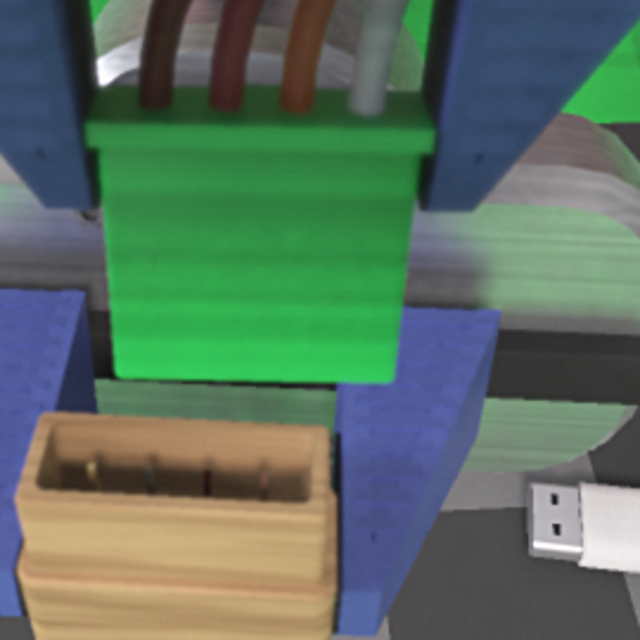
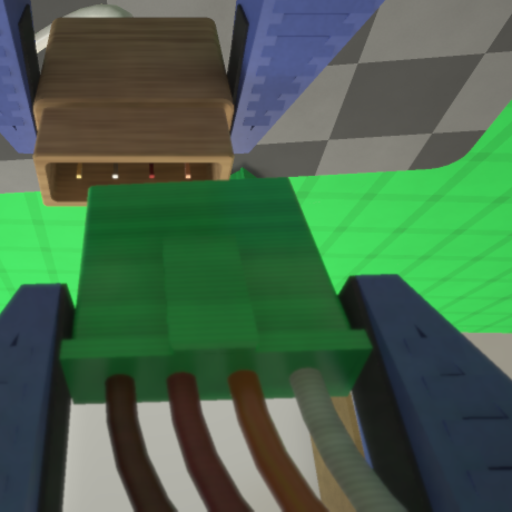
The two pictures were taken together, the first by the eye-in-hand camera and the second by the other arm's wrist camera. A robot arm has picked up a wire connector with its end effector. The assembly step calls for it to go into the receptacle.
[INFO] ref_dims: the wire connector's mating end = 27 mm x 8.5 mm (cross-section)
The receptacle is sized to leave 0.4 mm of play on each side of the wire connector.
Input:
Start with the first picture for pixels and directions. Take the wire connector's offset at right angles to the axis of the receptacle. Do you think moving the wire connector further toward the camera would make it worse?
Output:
No
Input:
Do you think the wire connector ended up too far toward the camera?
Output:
No
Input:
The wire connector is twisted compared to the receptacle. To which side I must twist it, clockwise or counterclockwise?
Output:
Clockwise
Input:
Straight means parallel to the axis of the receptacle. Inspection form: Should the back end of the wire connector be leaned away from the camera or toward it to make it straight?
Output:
The back end should be leaned 8° toward the camera.
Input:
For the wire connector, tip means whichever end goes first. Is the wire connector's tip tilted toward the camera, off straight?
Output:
Yes.
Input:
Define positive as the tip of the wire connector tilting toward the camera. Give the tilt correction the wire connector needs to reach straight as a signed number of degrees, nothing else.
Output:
-8
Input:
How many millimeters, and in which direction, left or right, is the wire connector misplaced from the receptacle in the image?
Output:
8.2 mm, right
